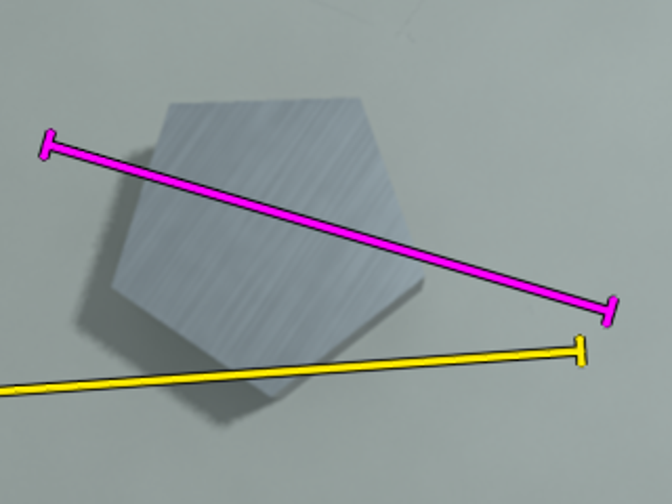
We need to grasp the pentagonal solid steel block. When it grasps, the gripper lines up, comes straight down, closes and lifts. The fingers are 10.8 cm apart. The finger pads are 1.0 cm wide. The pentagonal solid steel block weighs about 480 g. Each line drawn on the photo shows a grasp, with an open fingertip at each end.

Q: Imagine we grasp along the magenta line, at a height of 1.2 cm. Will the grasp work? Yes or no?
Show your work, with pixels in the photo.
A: Open fingertips: (47, 144) and (610, 311)
Way in: clear.
The fingers overlap it by 2.1 cm from their tips.
Width at the pads: 5.0 cm
Once gripped, the pads press on it about 10° from head-on.
Weight: about 480 g
Center of mass: (274, 240), 0.6 cm horizontally from the middle of where it's gripped
The pads can hold that.
Answer: Yes
